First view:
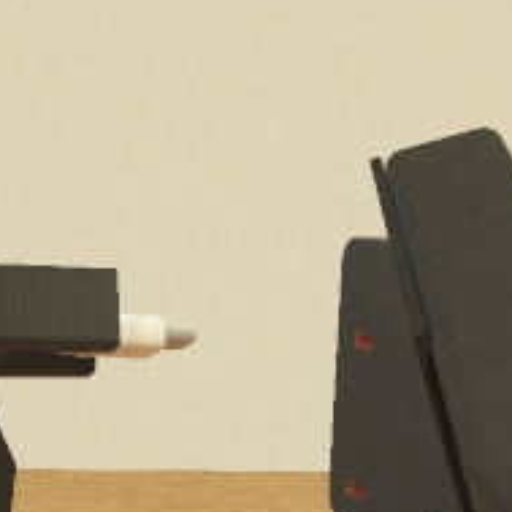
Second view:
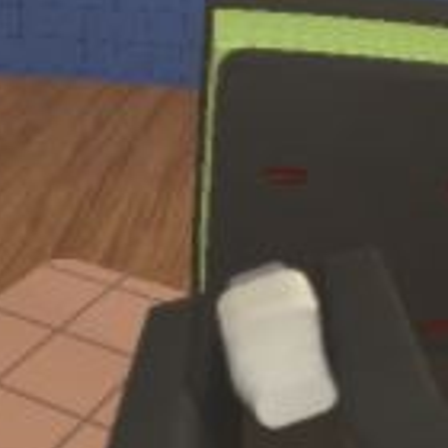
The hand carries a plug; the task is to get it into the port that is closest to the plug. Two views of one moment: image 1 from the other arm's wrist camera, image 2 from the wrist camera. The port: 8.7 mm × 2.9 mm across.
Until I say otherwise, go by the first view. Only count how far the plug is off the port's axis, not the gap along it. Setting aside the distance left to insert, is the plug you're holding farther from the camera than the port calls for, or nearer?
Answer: Farther
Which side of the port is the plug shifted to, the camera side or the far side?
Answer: The far side, 7 mm.
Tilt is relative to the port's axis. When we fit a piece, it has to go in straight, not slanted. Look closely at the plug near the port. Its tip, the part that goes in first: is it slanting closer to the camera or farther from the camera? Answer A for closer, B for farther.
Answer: B
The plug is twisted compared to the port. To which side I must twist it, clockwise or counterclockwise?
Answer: Clockwise
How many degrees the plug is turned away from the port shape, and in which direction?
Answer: 22° counterclockwise
